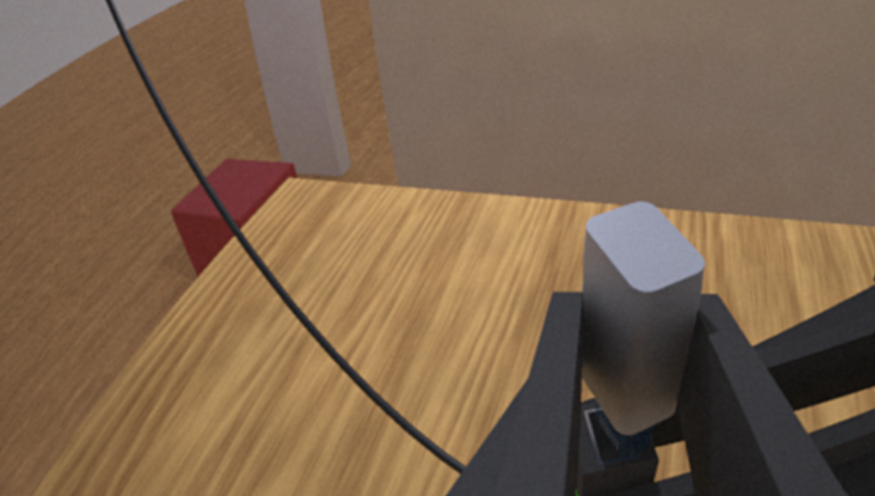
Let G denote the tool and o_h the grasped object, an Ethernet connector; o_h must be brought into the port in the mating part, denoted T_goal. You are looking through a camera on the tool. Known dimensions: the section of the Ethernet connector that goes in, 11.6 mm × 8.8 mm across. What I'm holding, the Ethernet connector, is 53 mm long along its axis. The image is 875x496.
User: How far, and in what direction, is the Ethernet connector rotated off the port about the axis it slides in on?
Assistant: 15 degrees counterclockwise
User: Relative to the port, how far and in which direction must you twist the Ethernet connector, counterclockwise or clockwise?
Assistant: Twist it 15° clockwise.
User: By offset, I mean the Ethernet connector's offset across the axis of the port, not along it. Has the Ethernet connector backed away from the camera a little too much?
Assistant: Yes
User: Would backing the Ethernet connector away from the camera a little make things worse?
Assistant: Yes
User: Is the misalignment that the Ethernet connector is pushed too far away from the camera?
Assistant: Yes
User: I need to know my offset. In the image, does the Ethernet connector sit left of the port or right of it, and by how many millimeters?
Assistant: Right of it, 2.2 mm
